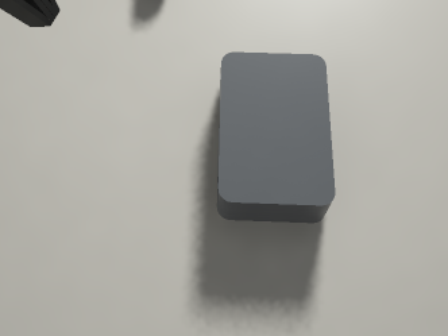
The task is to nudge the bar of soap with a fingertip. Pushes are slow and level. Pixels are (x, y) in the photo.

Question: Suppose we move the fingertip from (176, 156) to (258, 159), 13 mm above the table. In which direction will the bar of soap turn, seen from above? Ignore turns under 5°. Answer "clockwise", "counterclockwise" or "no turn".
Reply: counterclockwise

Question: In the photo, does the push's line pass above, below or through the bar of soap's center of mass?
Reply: Below it

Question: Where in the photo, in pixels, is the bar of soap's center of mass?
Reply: (272, 135)
